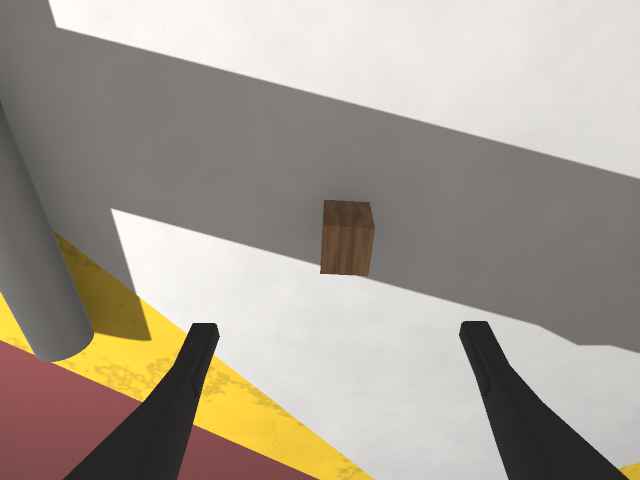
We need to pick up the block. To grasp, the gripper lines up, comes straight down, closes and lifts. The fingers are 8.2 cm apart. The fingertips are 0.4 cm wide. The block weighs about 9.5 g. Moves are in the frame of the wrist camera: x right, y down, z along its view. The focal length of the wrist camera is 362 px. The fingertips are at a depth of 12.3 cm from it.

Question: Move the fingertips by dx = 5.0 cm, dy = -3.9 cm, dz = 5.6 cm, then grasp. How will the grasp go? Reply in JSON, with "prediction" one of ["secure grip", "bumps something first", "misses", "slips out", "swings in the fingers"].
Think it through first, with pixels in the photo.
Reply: Open fingertips: (350, 223) and (518, 220)
Their height above the table: 0.5 cm
Way in: a finger hits the block at (334, 251).
Answer: {"prediction": "bumps something first"}

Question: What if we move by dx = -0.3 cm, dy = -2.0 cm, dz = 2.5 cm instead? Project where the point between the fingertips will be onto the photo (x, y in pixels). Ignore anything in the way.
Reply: (326, 266)

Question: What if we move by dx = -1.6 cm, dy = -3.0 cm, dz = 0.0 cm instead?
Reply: (289, 241)

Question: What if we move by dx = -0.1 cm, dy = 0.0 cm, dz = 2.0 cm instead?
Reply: (333, 316)

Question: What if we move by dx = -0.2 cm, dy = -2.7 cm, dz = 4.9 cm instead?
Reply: (329, 248)

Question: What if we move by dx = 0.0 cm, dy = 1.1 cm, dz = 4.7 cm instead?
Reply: (332, 328)

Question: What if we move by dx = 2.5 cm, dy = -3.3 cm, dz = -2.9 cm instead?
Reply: (438, 228)
